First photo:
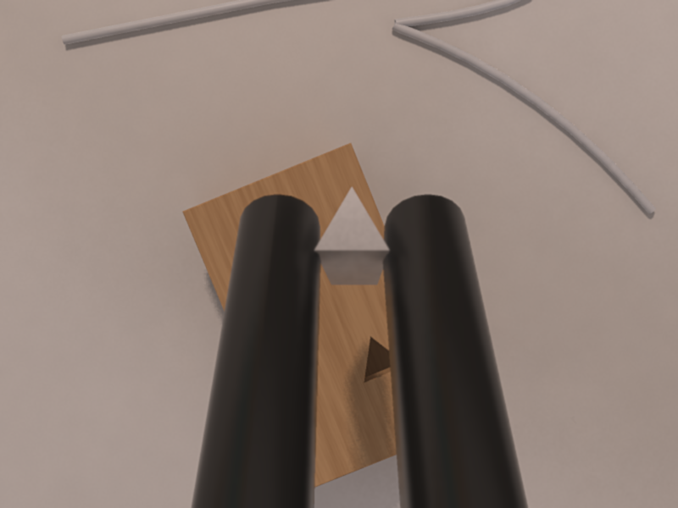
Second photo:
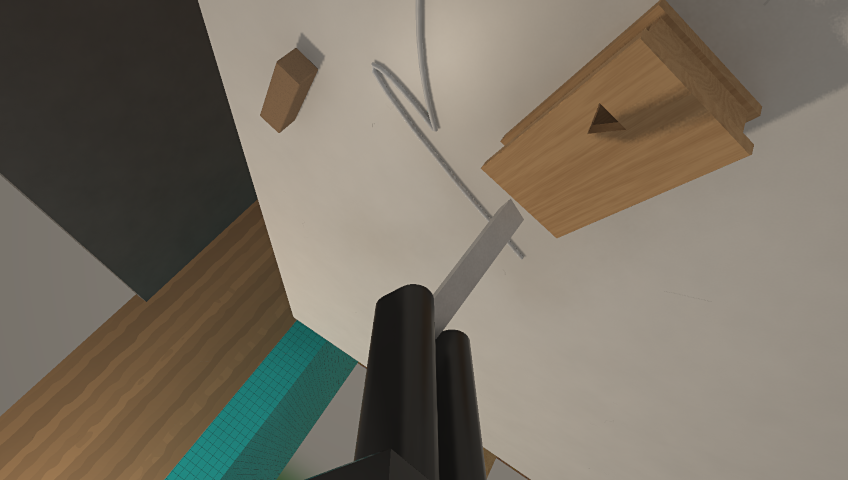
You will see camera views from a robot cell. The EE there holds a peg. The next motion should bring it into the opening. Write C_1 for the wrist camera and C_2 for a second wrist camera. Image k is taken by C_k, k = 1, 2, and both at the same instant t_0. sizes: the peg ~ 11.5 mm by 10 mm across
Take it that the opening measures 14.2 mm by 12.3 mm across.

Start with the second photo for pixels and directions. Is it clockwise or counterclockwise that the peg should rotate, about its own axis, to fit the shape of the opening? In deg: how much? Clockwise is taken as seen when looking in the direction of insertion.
counterclockwise, 22 degrees
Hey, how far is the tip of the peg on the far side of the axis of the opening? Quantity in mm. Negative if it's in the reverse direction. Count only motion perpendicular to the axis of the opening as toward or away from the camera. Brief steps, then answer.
The second photo: tip at (511, 208), opening at (604, 122)
The first photo: tip at (354, 271), opening at (380, 361)
Let g be the gap along the axis, d the offset away from the second photo's camera, and s the offset to the right in the second photo
s ≈ -14.1 mm
In the second photo it looks 42.0 mm out along the axis: 0.59 g + 0.81 d + 0.05 s = 42.0
In the first photo it looks -23.3 mm out along the axis: 0.21 g - 0.89 d + 0.4 s = -23.3
Solving: g = 34.1 mm, d = 27.9 mm
Answer: 27.9
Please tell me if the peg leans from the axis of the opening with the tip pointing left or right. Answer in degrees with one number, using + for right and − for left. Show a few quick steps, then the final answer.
Tip at (511, 208)
50 mm back along its center line: (437, 307)
If it were straight, that would be at (450, 307)
The difference has a component of 13.0 px left
At about 2.9 px/mm, that's 13.0 / 2.9 = 4.5 mm
Its tail end leans asin(4.5 / 50) = 5° that way, so its tip points right
Answer: 5
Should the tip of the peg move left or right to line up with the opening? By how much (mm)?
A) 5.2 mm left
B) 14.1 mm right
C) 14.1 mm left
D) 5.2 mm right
B
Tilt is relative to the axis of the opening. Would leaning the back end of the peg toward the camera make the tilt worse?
No
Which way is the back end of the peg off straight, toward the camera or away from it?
Away from the camera, by 9°.
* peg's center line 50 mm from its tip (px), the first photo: (352, 246)
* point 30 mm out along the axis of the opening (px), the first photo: (388, 384)
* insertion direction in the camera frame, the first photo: [-0.01, -0.06, 1.00]
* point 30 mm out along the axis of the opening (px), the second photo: (577, 172)
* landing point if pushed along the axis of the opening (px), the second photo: (543, 156)
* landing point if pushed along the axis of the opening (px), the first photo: (350, 262)
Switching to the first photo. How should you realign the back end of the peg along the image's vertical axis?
Tilt it down
